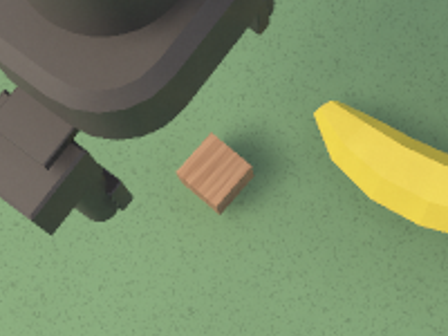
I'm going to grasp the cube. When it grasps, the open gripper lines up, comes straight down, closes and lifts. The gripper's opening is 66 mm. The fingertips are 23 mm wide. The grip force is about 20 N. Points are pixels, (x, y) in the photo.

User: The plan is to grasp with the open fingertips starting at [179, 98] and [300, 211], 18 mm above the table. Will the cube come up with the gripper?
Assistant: Yes.
